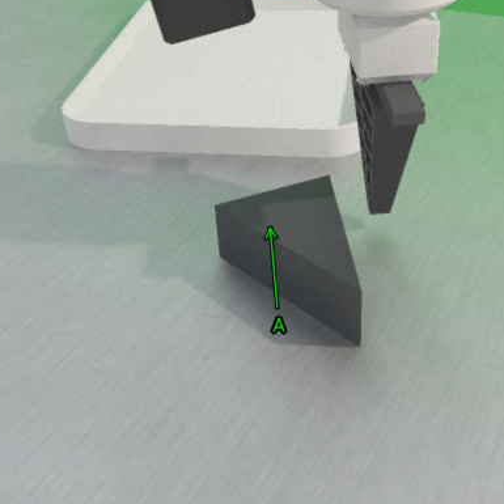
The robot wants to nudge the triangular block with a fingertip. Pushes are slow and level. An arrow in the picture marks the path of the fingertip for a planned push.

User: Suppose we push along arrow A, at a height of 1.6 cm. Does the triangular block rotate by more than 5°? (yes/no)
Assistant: yes
